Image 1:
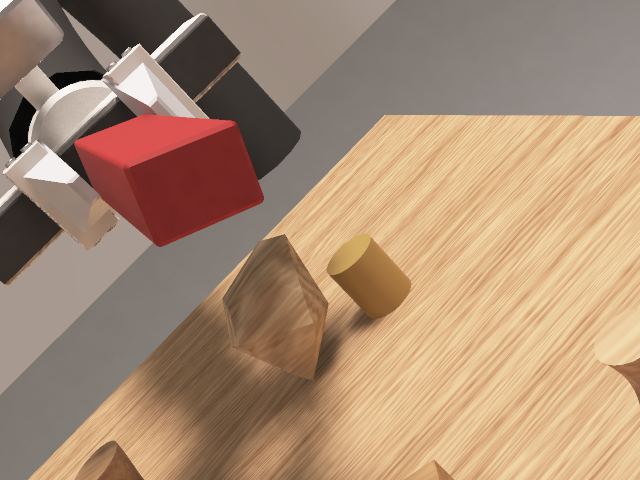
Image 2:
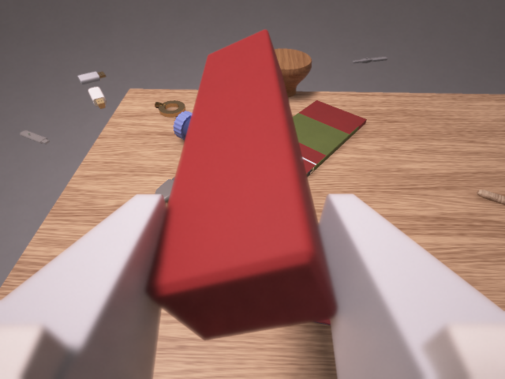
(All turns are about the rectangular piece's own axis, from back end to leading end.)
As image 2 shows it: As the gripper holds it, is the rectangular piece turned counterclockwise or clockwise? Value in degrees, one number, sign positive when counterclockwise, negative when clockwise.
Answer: +23
